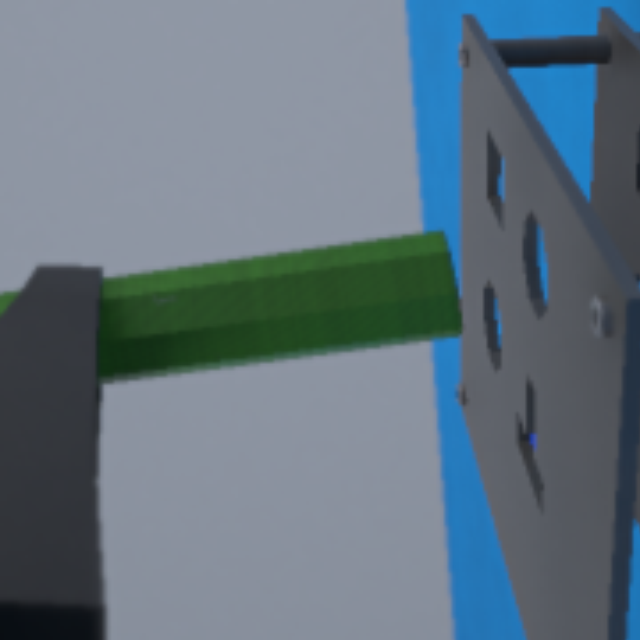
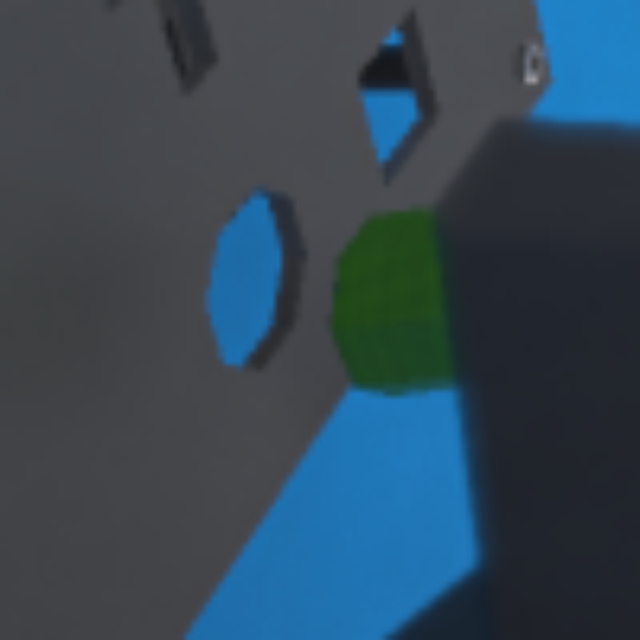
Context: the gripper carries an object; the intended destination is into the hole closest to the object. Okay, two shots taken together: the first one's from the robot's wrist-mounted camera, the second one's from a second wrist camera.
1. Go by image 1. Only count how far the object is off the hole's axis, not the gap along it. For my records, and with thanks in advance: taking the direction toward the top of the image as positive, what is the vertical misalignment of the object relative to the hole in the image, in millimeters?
-1.8 mm
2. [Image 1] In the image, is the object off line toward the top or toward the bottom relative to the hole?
Toward the bottom
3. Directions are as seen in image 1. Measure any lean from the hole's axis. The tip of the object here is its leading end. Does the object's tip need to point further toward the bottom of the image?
Yes
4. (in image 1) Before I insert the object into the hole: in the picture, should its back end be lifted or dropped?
Lifted
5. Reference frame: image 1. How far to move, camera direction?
3.3 mm away from the camera.
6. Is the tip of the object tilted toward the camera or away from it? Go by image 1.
toward
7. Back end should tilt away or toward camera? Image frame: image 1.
toward
